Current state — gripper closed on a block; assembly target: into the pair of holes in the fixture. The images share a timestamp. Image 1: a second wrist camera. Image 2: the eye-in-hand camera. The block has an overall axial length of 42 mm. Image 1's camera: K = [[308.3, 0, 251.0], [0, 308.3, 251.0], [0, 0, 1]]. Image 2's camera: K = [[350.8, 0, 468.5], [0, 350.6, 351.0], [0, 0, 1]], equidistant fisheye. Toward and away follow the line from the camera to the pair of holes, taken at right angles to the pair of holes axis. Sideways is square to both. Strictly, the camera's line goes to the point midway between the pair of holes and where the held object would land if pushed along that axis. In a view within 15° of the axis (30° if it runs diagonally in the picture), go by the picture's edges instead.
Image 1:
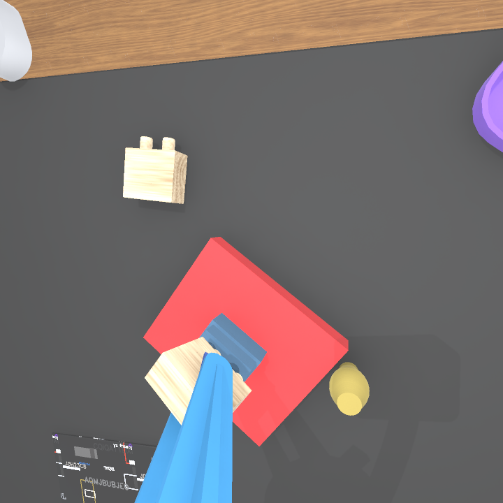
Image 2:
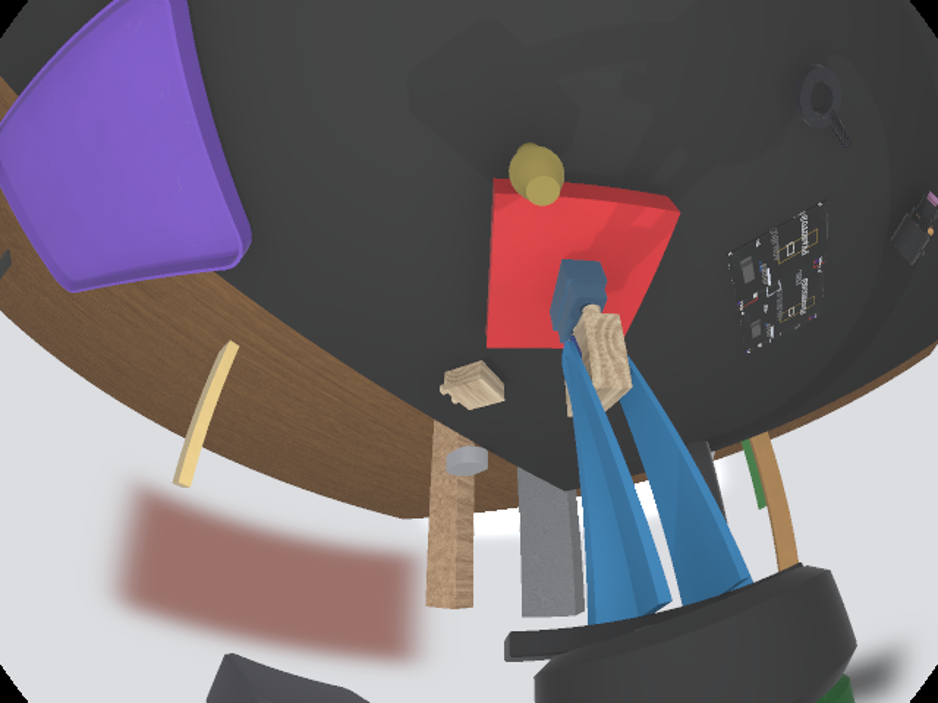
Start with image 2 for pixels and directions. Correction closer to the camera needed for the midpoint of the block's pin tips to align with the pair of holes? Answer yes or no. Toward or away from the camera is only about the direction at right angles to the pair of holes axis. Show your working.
Image 2: leading end at [586, 318], pair of holes at [582, 322]
Image 1: leading end at [226, 367], pair of holes at [220, 359]
Let g be the gap along the axis, d the offset away from image 2's camera, and s the offset to the right in image 2
s ≈ 1.9 mm
In image 2 it looks -1.1 mm out along the axis: 0.77 g + 0.63 d = -1.1
In image 1 it looks 5.2 mm across the axis (right is positive): -0.89 d + 0.46 s = 5.2
Solving: g = 2.5 mm, d = -4.9 mm
Answer: no
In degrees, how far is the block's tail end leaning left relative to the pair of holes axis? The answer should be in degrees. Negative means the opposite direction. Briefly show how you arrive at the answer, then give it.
Leading end at [586, 318]
30 mm back along its center line: [594, 378]
If it were straight, that would be at [599, 372]
The difference has a component of 6.5 px left
At about 2.33 px/mm, that's 6.5 / 2.33 = 2.8 mm
Its tail end leans asin(2.8 / 30) = 5° that way, so its leading end points right
Answer: 5
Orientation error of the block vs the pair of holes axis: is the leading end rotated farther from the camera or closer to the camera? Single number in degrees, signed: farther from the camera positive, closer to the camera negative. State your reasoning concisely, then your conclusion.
If it were straight, the block would be seen about 50° from end-on
It's seen about 59° from end-on
Its tail end leans 59 - 50 = 9° farther from the camera, so its leading end points closer to the camera
Answer: -9
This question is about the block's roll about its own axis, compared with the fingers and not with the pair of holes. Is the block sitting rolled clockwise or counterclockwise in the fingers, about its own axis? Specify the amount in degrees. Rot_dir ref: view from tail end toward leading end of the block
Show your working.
Across its leading end, its midline runs from [578, 318] to [593, 319]
Square in the fingers, that would run from [578, 318] to [593, 319]
So it's rolled about 0°
Answer: 0 deg
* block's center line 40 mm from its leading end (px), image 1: [181, 396]
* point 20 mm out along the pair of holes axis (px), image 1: [205, 376]
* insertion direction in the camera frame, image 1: [0.29, -0.09, 0.95]
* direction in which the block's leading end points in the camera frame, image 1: [0.41, 0.03, 0.91]
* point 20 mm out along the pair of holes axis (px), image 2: [591, 355]
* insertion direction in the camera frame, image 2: [0.01, -0.80, 0.60]
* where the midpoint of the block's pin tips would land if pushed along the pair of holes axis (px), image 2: [585, 314]
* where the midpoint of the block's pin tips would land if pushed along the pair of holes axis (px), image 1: [227, 365]
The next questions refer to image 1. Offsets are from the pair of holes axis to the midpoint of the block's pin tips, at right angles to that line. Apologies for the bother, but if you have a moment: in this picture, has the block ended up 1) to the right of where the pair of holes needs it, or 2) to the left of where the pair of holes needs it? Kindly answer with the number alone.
1
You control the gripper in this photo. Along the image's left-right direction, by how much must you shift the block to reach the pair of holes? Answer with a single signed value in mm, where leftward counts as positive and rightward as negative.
+5.2 mm
